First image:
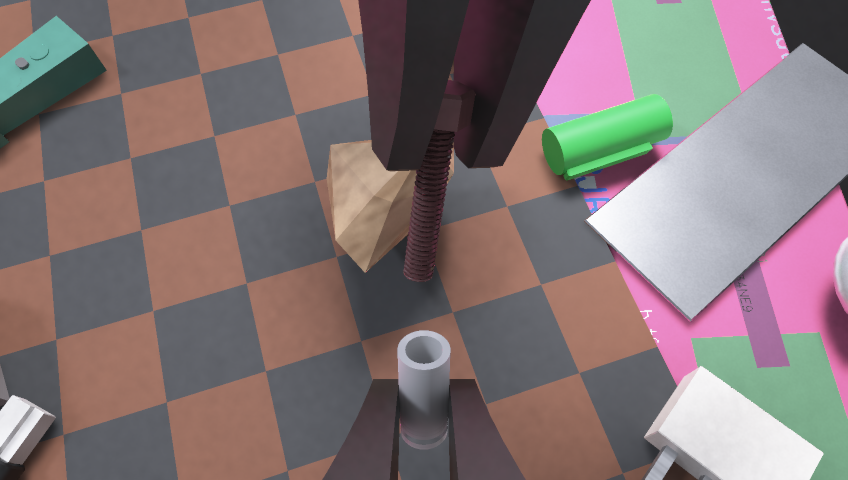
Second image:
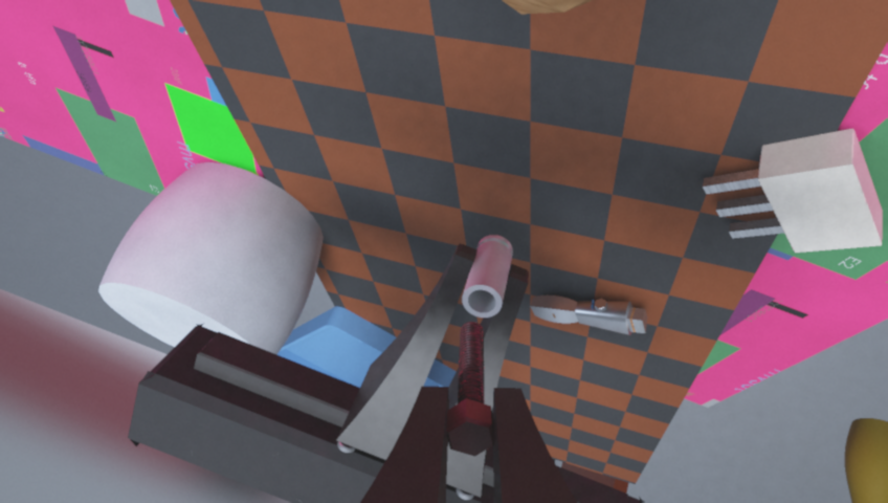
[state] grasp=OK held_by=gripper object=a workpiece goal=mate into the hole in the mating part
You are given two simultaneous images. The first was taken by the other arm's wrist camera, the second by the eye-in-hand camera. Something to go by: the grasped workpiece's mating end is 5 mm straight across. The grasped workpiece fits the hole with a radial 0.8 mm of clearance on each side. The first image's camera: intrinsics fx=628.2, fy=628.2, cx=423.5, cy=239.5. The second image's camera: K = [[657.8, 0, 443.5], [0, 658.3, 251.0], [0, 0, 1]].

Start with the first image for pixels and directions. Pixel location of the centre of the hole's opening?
(423, 349)
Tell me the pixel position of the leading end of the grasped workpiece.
(418, 274)
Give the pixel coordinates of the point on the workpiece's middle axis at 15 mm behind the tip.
(429, 192)
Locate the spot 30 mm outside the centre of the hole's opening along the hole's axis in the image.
(423, 206)
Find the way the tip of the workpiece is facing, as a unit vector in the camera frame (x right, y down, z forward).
[-0.12, 0.86, 0.50]
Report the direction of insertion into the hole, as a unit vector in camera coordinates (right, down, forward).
[0.00, 0.80, 0.60]
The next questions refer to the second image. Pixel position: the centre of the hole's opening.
(481, 301)
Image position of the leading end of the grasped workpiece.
(471, 330)
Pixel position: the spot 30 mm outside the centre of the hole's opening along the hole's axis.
(458, 392)
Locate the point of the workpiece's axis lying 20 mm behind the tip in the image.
(471, 394)
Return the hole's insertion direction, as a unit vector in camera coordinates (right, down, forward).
[0.20, -0.52, 0.83]
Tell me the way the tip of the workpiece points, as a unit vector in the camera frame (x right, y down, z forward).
[0.04, -0.47, 0.88]
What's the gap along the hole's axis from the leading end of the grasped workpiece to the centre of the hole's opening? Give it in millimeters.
14.7 mm
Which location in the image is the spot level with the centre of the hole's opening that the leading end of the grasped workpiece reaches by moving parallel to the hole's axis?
(482, 290)
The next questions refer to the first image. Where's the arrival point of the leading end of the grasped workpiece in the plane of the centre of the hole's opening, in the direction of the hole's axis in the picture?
(418, 337)
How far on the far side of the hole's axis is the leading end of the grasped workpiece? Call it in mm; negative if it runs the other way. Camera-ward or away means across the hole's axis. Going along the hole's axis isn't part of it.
2.9
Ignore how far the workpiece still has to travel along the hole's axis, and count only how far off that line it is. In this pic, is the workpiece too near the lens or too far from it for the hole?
Too far
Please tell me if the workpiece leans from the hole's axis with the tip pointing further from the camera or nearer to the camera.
Nearer
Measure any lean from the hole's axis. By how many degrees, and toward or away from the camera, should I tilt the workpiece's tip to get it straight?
6.8 degrees, away from the camera.
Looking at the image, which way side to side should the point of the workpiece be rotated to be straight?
Right
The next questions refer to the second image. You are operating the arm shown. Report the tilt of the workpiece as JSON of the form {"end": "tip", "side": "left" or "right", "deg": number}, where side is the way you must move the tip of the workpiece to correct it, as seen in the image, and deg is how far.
{"end": "tip", "side": "right", "deg": 8.0}
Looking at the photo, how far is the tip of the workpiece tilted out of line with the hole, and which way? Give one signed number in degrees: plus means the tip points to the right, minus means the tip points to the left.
-8.0°
